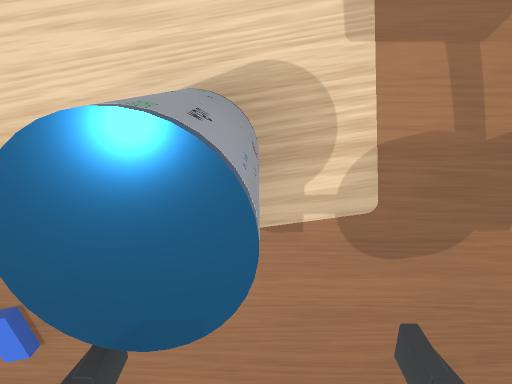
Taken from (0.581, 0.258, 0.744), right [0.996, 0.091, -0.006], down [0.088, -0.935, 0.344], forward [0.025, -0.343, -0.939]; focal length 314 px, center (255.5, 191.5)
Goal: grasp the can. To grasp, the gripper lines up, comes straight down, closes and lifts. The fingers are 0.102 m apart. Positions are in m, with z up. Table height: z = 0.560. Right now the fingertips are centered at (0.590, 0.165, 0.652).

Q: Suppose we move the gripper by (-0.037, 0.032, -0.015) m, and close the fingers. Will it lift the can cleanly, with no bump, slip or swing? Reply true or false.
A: true

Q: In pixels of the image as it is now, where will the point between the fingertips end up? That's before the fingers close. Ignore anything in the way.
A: (173, 237)

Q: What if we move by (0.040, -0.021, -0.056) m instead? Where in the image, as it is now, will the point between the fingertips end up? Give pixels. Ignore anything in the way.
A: (325, 296)

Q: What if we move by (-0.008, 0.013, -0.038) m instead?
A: (244, 254)

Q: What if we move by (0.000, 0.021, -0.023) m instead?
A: (264, 259)

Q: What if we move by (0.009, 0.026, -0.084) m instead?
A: (278, 198)

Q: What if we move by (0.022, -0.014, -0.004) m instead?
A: (310, 364)

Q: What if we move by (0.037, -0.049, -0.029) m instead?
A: (321, 375)

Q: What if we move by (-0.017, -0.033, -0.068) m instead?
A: (226, 292)

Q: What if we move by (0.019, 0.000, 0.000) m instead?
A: (310, 344)
